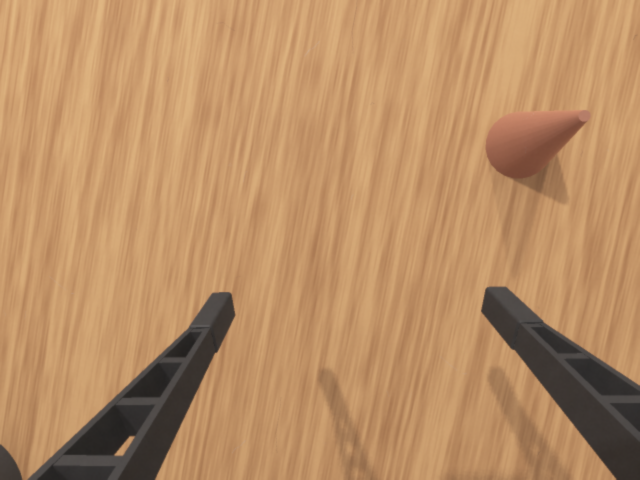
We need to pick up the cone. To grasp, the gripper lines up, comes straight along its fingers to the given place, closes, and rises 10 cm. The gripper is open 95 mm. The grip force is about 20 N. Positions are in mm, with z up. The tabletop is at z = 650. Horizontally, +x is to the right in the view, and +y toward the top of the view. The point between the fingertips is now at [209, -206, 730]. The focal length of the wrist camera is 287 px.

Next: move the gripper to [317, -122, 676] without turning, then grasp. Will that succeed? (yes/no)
yes

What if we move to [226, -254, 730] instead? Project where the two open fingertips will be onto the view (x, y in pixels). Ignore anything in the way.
[278, 424] and [526, 423]

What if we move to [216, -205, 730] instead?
[253, 301] and [503, 296]
